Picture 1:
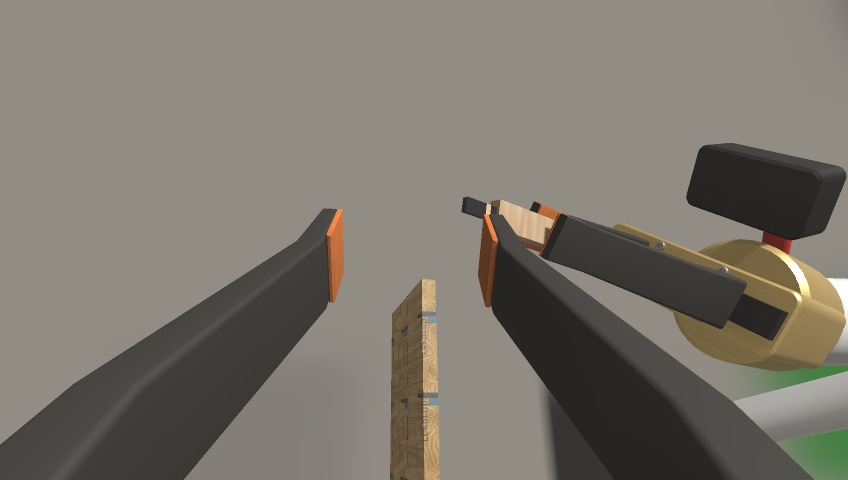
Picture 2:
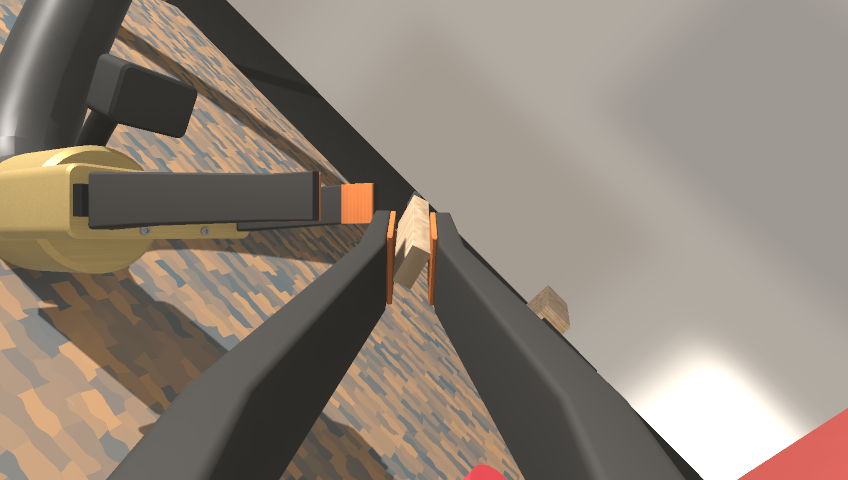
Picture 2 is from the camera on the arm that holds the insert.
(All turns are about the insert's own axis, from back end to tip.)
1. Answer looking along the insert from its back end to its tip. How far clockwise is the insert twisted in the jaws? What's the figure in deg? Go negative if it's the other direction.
26
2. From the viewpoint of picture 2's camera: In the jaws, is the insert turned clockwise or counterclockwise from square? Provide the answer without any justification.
Clockwise
